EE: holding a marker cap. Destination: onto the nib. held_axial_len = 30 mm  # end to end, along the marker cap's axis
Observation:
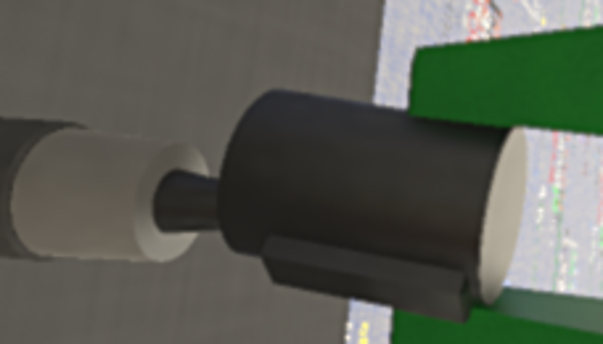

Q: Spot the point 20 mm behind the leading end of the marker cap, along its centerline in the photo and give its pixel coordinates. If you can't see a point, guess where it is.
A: [421, 198]
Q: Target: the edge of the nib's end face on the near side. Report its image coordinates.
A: [241, 207]
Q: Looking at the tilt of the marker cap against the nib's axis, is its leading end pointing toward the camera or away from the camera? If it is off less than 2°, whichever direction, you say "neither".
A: toward
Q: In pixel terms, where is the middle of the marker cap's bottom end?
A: [262, 170]
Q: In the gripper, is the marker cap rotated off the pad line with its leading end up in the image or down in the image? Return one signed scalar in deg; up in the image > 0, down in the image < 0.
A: 3.1
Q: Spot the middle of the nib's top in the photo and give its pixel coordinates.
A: [252, 208]
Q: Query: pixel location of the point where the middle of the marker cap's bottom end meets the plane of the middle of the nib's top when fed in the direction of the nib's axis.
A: [253, 169]
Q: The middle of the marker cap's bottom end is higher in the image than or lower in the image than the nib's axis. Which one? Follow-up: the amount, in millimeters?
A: 4.5 mm higher
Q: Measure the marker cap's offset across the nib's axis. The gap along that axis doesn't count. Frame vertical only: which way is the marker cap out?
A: Toward the top
